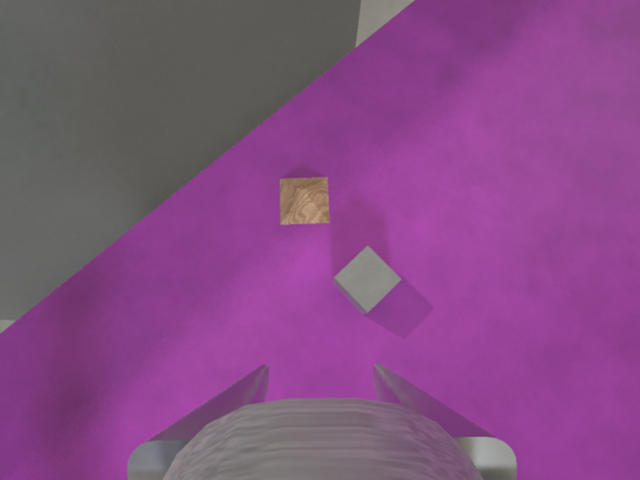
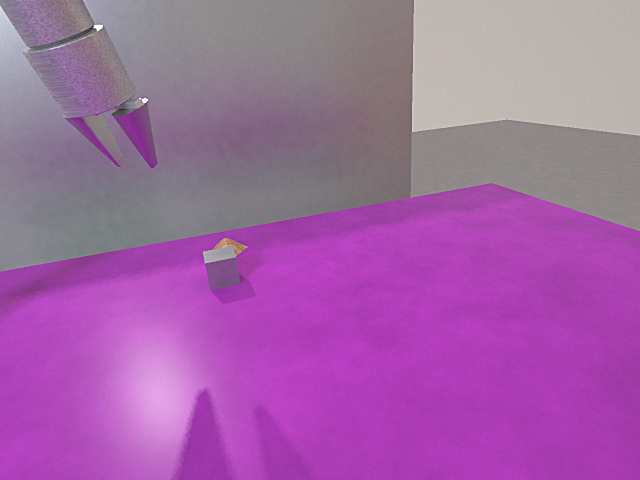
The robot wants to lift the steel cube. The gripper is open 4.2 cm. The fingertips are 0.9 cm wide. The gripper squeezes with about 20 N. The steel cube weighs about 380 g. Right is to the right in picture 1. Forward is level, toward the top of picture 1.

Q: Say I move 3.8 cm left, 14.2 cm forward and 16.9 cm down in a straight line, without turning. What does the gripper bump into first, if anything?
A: The wooden pyramid
